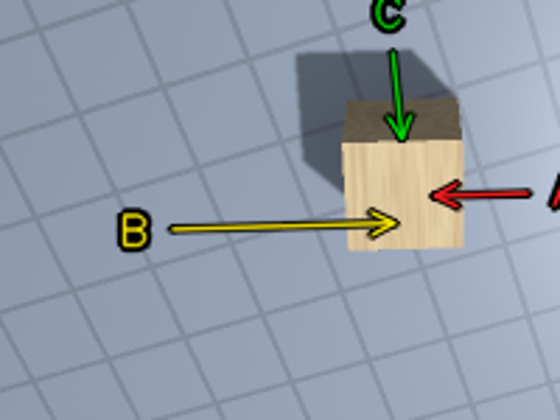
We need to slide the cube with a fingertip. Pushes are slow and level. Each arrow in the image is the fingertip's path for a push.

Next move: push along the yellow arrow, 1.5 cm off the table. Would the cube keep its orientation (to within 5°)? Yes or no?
No
